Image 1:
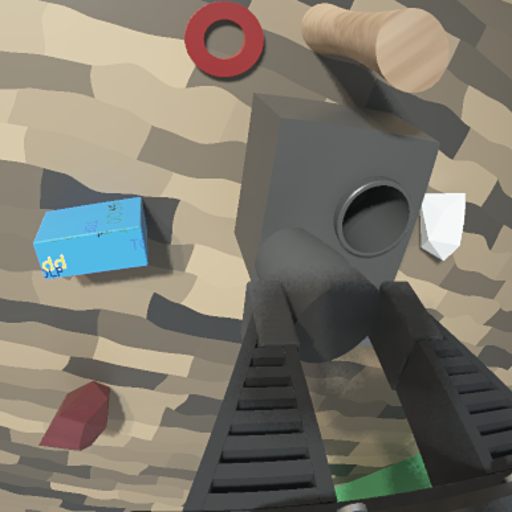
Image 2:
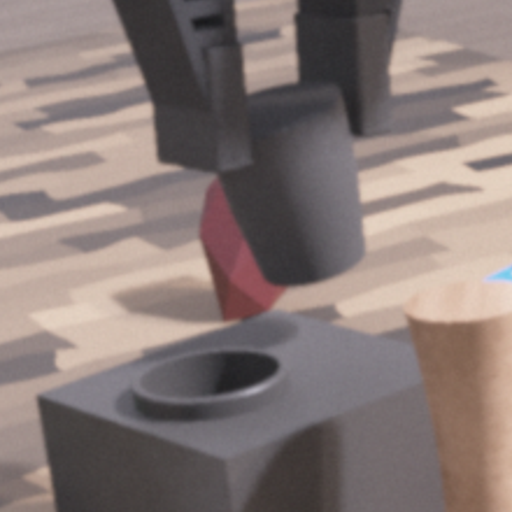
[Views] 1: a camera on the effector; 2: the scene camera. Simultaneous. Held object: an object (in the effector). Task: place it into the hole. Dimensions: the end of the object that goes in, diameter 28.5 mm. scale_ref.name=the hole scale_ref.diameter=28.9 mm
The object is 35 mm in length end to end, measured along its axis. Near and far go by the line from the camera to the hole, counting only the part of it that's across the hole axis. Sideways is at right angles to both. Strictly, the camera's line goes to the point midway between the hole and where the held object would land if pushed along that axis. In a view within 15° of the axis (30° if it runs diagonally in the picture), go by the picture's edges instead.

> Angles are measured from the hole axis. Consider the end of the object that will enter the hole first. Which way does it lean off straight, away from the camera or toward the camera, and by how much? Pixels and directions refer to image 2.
Away from the camera, 6°
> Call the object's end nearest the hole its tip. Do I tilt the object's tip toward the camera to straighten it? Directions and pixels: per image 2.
Yes.
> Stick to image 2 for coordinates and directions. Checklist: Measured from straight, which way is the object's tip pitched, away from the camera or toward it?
The tip is pitched 6° away from the camera.
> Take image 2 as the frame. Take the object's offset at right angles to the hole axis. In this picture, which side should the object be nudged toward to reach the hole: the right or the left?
It should be nudged toward the left.
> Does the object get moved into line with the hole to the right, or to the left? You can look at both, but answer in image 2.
left
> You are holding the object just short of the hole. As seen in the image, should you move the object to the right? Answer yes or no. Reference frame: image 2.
No
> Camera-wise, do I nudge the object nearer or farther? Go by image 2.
nearer
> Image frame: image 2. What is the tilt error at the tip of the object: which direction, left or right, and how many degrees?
Right, 8°
